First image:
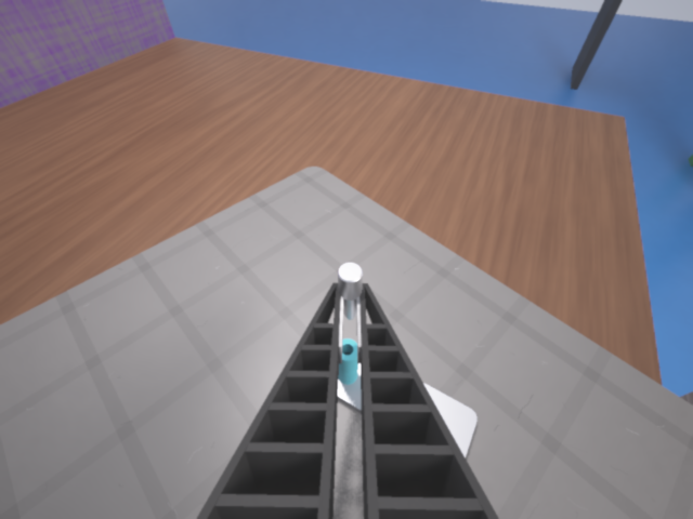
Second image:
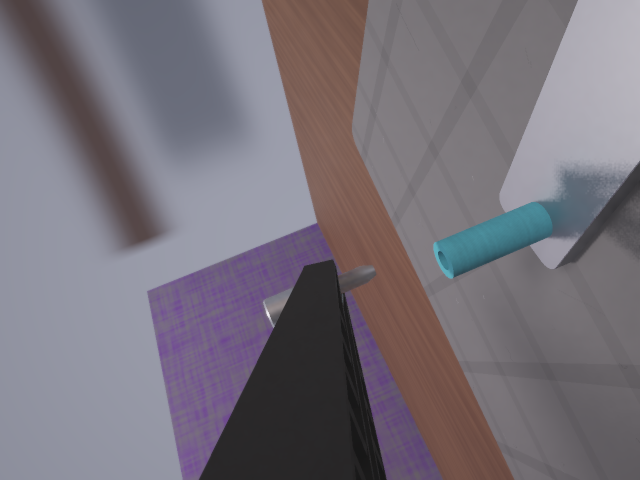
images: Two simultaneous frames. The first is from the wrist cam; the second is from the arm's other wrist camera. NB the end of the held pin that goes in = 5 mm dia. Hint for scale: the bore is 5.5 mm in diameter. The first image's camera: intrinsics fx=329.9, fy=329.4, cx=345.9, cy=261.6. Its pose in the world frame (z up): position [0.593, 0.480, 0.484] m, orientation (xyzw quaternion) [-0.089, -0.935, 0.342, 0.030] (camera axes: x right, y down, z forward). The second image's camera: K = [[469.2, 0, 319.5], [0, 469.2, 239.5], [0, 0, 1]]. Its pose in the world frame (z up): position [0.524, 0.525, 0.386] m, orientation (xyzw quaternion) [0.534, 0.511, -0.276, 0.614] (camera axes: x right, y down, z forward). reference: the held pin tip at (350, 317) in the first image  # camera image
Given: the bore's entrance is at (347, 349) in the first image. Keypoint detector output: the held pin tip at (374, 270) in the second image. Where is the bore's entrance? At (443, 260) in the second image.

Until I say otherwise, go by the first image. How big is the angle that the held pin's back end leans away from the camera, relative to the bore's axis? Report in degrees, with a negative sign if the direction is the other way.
0

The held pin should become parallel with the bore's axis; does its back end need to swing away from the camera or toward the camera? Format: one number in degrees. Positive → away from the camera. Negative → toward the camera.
0

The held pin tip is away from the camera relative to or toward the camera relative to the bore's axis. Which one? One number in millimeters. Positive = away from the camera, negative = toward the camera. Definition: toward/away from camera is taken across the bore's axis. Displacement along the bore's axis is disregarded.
6

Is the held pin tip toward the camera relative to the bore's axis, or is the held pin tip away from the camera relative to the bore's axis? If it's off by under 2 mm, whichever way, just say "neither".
Away
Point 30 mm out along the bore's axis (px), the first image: (347, 314)
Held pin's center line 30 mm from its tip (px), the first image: (350, 272)
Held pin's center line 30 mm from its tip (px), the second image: (271, 314)
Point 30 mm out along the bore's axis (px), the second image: (339, 304)
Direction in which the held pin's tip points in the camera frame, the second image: [0.92, -0.38, 0.09]
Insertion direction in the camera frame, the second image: [0.92, -0.37, 0.09]
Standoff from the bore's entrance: 17 mm
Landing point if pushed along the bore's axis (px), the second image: (431, 246)
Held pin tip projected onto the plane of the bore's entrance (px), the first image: (350, 336)
